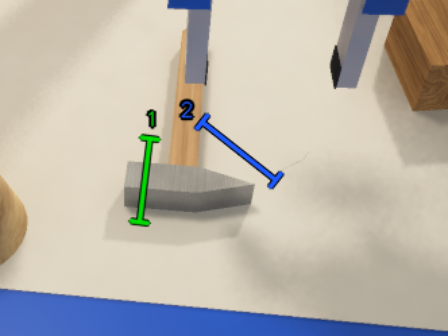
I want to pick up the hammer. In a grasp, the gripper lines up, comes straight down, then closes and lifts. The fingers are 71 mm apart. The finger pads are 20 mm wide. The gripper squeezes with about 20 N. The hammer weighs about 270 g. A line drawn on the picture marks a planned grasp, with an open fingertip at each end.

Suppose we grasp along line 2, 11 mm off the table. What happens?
A finger hits the hammer on the way in.
